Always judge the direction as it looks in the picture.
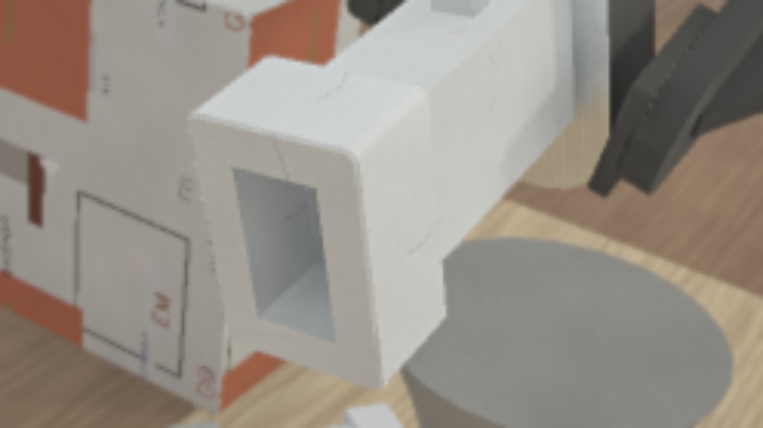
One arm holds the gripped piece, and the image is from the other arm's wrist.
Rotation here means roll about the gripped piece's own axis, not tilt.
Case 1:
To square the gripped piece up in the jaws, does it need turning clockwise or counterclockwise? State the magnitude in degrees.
Clockwise, 22°
